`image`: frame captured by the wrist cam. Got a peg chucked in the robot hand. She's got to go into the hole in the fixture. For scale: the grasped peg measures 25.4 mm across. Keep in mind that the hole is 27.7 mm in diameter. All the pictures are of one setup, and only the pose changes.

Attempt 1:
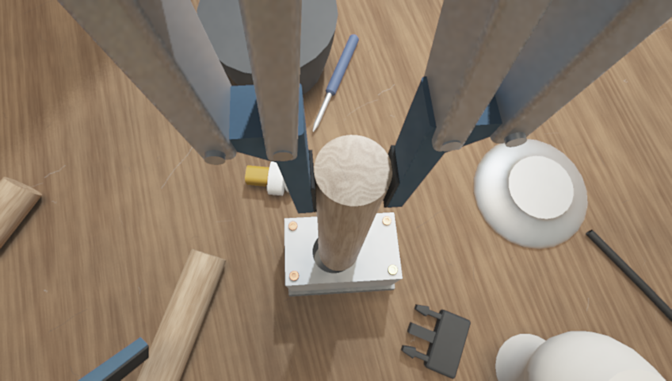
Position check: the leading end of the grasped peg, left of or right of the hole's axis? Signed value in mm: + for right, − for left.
+3.2
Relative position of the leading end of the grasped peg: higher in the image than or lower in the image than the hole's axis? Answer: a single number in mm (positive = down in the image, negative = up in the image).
-0.3
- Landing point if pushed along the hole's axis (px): [338, 251]

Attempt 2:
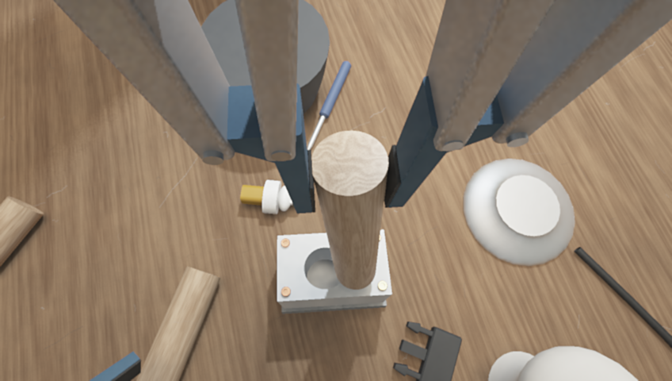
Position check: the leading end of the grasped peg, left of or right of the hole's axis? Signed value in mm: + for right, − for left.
+19.3
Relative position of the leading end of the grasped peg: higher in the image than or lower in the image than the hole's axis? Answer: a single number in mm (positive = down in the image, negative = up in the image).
+3.4
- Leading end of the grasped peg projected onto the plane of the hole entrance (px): [354, 272]
